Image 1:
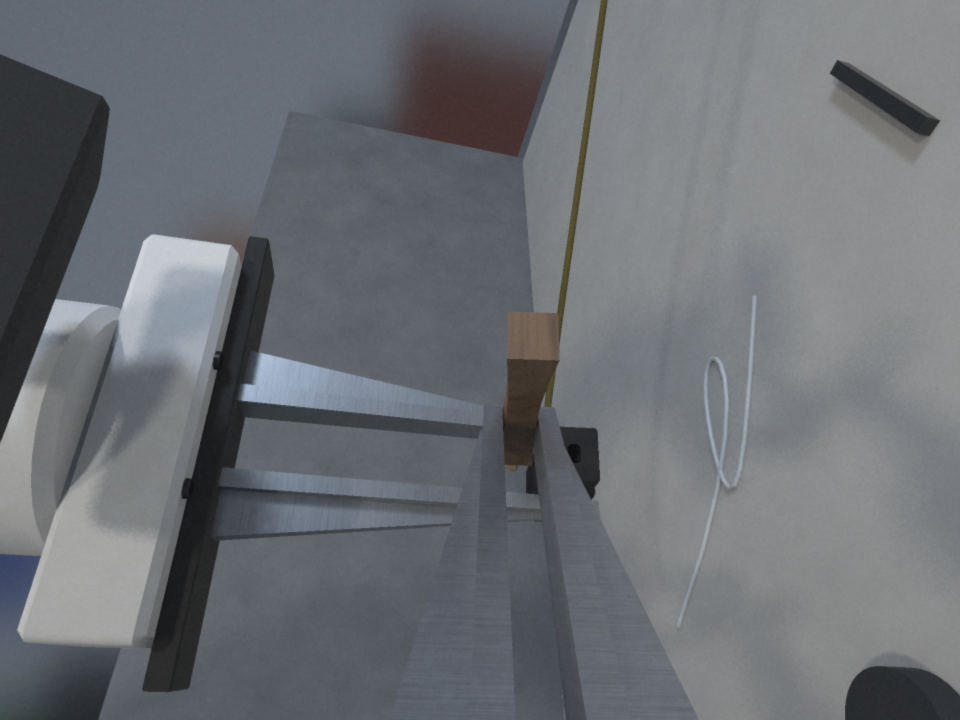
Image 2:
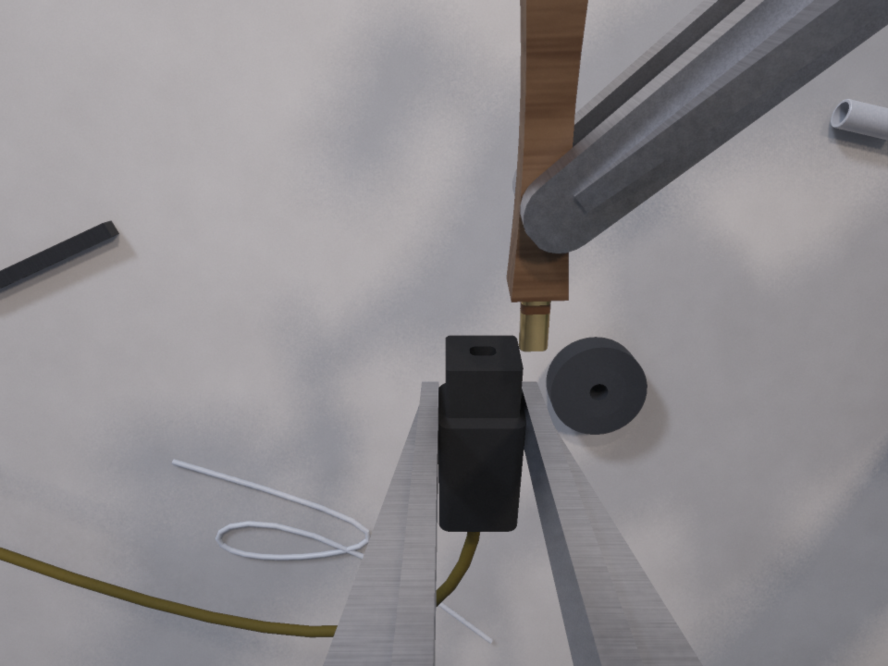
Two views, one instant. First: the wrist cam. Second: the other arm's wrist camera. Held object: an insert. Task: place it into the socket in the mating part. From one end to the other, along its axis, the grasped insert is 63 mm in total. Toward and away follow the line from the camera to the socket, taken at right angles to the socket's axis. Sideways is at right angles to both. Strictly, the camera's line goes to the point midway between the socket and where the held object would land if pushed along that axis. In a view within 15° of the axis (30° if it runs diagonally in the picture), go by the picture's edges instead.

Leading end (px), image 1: (511, 462)
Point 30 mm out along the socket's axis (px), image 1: (597, 413)
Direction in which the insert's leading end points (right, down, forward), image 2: [0.03, 0.85, 0.53]
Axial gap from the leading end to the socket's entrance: 12.1 mm
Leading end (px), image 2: (533, 347)
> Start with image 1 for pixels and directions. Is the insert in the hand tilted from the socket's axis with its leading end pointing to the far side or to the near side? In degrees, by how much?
Near side, 1 degree
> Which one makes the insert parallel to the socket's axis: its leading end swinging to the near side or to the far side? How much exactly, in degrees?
Far side, 1 degree
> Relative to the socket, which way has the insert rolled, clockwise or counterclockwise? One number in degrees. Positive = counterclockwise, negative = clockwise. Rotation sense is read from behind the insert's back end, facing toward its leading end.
0
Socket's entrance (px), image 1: (574, 453)
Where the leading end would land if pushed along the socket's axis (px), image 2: (527, 404)
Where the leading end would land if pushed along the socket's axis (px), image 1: (507, 476)
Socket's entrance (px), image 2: (482, 351)
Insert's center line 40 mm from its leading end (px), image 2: (547, 97)
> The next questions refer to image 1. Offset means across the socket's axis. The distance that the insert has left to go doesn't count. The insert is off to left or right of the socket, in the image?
Left
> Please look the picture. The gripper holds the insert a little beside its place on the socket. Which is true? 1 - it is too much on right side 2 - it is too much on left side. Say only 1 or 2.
2
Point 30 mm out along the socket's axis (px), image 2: (488, 210)
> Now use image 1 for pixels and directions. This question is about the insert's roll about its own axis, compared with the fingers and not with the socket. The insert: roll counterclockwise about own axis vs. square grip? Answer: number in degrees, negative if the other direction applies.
0
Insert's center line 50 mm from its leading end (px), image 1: (526, 371)
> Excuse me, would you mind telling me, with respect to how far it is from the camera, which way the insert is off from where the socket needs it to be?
Too near the camera
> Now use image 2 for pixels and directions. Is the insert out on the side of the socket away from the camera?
No
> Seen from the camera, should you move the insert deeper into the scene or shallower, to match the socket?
Deeper
